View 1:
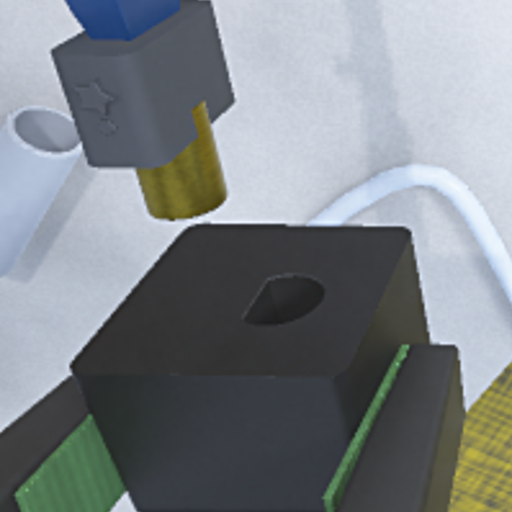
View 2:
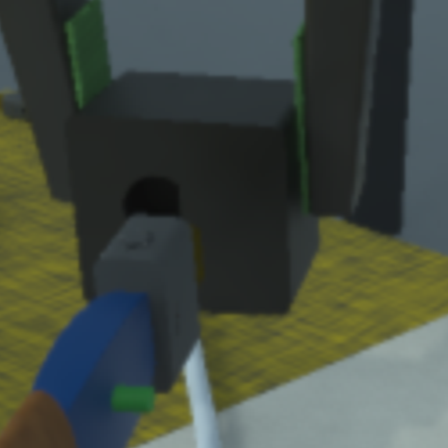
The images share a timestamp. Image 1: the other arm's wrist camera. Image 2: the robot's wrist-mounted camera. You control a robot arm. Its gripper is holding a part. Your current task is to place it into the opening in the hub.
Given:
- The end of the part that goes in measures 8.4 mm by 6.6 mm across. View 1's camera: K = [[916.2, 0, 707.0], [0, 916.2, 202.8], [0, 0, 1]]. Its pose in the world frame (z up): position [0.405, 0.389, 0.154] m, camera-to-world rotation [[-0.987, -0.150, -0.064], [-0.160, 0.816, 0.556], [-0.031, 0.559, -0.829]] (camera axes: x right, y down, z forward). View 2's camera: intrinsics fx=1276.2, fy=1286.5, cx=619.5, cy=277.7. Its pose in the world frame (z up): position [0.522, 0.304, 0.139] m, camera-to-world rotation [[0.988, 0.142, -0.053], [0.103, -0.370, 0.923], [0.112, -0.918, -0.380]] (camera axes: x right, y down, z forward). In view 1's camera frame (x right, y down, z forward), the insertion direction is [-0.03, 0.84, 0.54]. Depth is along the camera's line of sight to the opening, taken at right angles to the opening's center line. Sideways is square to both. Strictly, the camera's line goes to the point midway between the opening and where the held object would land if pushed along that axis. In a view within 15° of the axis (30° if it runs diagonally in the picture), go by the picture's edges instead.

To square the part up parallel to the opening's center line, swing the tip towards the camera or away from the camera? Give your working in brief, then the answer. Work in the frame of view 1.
If it were straight, the part would be seen about 61° from end-on
It's seen about 64° from end-on
Its back end leans 64 - 61 = 3° away from the camera, so its tip points towards the camera
=> Away
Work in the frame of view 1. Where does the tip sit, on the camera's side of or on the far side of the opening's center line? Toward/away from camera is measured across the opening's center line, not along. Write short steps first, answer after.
View 1: tip at (187, 202), opening at (280, 298)
View 2: tip at (184, 250), opening at (158, 209)
Let g be the gap along the axis, d the offset away from view 1's camera, and s the offset to the right in view 1
s ≈ -6.2 mm
In view 1 it looks 13.0 mm out along the axis: 0.82 g + 0.57 d + 0.02 s = 13.0
In view 2 it looks 5.9 mm across the axis (right is positive): 0.94 d - 0.35 s = 5.9
Solving: g = 13.2 mm, d = 4.0 mm
=> Far side
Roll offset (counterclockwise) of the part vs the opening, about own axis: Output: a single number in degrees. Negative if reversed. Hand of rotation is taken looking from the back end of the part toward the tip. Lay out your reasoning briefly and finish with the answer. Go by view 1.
Across its tip, its midline runs from (158, 201) to (216, 203)
Matched to the opening, that would run from (158, 201) to (216, 203)
So it's rolled about 0°
=> 0
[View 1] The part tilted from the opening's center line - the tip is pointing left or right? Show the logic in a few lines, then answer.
Tip at (187, 202)
20 mm back along its center line: (138, 28)
If it were straight, that would be at (131, 31)
The difference has a component of 7.5 px right
At about 11.55 px/mm, that's 7.5 / 11.55 = 0.6 mm
Its back end leans asin(0.6 / 20) = 2° that way, so its tip points left
=> Left
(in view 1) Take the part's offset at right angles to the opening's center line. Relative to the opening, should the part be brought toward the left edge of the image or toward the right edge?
It should be brought toward the right edge.
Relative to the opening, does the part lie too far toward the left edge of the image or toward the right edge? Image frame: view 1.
It lies too far toward the left edge.
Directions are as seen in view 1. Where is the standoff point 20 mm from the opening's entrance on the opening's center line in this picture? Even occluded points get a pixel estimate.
(238, 151)
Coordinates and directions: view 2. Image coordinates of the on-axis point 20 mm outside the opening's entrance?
(110, 267)
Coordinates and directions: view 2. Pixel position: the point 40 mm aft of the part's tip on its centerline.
(73, 421)
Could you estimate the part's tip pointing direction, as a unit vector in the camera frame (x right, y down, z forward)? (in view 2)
[-0.02, -0.46, 0.89]
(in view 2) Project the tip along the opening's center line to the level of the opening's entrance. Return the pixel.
(211, 213)
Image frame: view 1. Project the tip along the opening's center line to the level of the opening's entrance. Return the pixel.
(218, 297)
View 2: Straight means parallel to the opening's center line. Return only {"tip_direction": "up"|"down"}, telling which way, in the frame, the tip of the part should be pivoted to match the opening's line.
{"tip_direction": "down"}
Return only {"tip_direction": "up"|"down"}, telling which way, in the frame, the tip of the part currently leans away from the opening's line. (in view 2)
{"tip_direction": "up"}
